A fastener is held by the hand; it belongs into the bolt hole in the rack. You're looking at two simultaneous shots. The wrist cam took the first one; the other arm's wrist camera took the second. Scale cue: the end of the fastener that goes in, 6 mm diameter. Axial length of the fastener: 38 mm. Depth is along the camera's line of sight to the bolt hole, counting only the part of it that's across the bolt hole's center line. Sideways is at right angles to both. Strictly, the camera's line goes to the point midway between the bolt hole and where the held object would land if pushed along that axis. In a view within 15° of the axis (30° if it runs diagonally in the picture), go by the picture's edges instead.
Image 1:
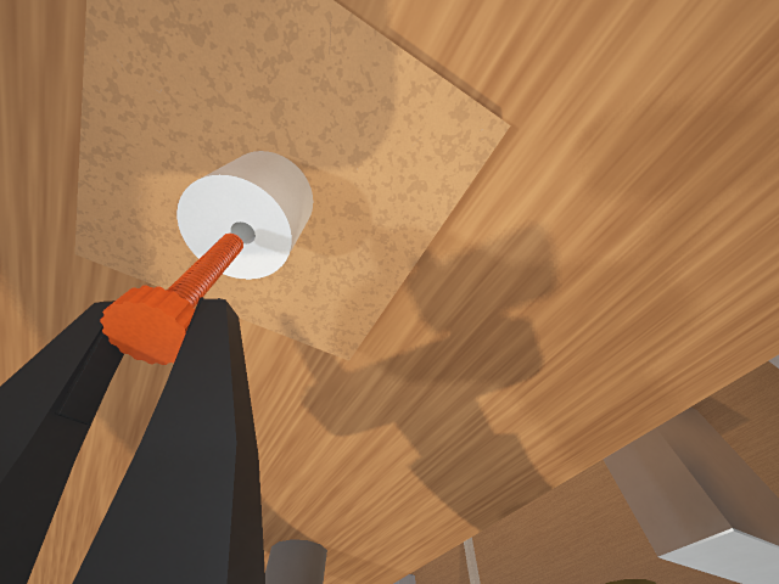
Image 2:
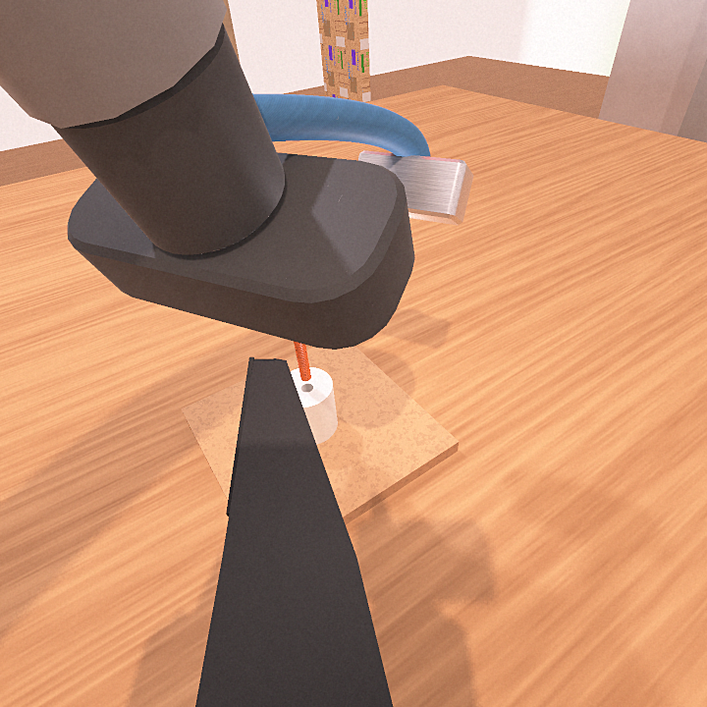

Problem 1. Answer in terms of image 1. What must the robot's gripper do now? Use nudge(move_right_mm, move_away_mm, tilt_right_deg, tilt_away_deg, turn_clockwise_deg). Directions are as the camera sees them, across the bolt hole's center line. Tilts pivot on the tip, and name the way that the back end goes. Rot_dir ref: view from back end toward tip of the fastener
nudge(0.2, 0.4, 0, 0, 0)
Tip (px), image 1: [232, 242]
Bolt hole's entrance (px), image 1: [243, 233]
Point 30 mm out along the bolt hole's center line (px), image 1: [190, 289]
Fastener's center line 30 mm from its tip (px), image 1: [171, 309]
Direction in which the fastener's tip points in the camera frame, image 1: [0.00, -0.55, 0.84]
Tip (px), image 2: [306, 377]
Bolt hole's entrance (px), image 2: [307, 387]
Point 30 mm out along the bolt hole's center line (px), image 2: [299, 347]
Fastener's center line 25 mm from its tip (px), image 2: [299, 343]
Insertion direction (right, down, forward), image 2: [0.06, 0.75, 0.66]
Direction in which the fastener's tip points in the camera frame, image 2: [0.06, 0.75, 0.66]
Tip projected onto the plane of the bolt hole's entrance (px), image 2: [307, 387]
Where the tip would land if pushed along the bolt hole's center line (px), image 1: [243, 231]
